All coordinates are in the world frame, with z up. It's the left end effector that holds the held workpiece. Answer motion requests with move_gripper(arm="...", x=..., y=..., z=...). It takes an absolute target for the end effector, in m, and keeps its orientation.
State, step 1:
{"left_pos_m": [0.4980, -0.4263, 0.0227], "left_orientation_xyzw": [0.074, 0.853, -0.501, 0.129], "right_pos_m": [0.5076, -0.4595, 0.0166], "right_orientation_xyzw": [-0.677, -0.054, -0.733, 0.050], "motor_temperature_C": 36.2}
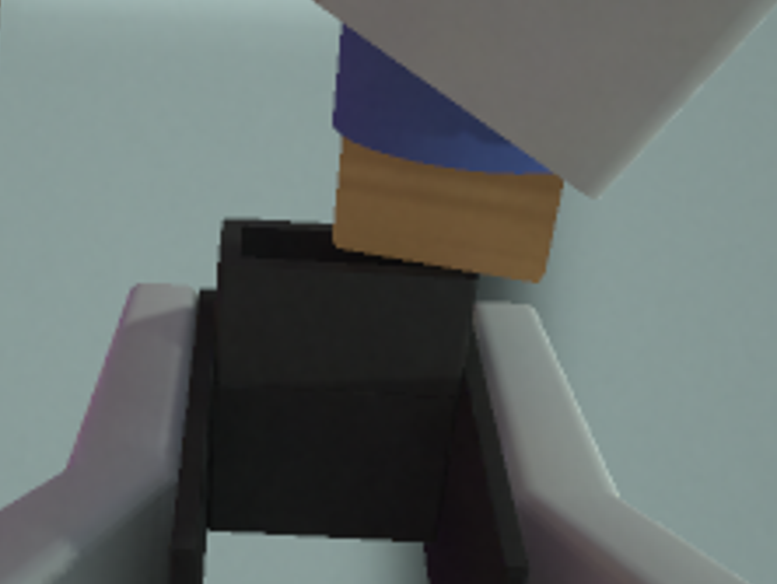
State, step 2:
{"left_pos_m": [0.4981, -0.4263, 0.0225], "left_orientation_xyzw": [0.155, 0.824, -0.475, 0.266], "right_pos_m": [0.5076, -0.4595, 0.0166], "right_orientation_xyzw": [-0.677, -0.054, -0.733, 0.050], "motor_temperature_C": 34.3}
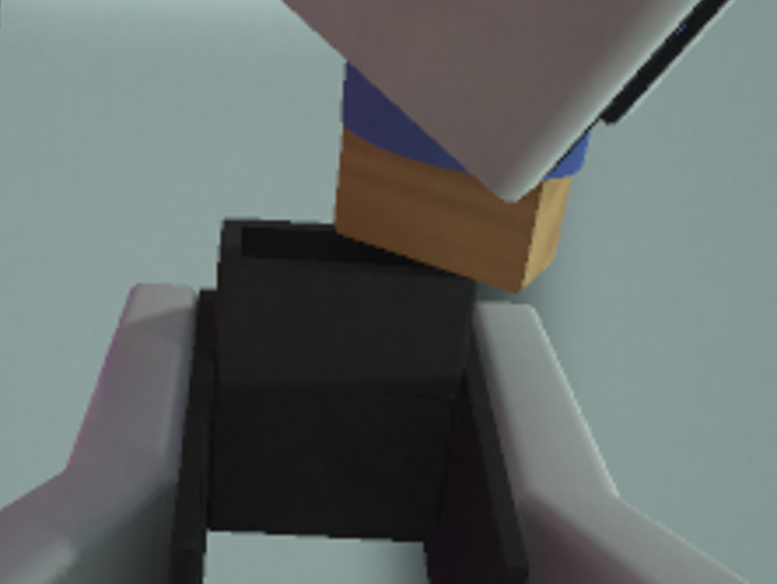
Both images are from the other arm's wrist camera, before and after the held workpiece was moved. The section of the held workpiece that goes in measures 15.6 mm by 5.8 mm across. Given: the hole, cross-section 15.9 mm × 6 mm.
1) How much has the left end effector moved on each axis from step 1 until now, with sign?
[0.0001, 0.0000, -0.0002]

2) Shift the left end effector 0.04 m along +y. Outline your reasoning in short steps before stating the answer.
Now at [0.4981, -0.4263, 0.0225]
Move by [0.0000, 0.0400, 0.0000]
x: 0.4981 + 0.0000 = 0.4981
y: -0.4263 + 0.0400 = -0.3863
z: 0.0225 + 0.0000 = 0.0225
Answer: move_gripper(arm="left", x=0.4981, y=-0.3863, z=0.0225)
